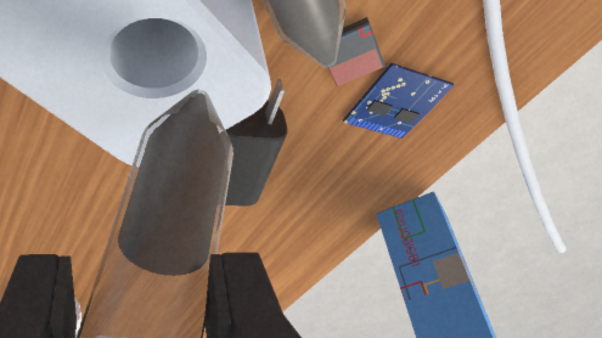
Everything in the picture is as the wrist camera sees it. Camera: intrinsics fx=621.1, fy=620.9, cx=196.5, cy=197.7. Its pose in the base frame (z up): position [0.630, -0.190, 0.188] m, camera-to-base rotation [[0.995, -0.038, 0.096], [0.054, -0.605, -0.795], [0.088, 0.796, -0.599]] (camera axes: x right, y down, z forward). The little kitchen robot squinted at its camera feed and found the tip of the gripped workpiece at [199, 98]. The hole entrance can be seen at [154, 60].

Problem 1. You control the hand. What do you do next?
Swing the gripped workpiece's back end 13° right and 7° farther from the camera, pivoting on its tip. Shift the gripped workpiece 10.7 mm left and 8.3 mm closer to the camera. Then push it straight in.
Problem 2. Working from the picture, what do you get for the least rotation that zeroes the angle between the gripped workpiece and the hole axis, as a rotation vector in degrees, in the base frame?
[5, 14, 0]
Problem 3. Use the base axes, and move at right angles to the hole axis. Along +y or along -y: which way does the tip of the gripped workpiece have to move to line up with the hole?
+y
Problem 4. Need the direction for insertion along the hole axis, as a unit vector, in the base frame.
[0.00, 0.00, -1.00]
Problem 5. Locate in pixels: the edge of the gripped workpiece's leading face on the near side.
[198, 89]
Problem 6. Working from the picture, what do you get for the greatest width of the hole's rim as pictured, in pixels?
89 px
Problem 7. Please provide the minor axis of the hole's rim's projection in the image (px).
70 px
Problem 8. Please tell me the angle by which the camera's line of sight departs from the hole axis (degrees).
40°
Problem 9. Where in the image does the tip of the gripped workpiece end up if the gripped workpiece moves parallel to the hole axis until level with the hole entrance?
[196, 79]
